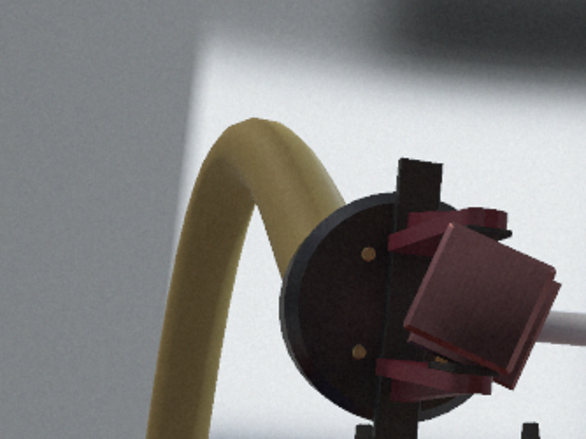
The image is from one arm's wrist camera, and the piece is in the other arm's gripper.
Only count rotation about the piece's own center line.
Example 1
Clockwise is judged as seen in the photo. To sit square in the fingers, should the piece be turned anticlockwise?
yes
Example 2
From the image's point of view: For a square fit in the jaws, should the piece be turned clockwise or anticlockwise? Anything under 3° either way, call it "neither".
anticlockwise
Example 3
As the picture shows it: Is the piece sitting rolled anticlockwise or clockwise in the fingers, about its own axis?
clockwise
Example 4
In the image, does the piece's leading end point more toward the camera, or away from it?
toward
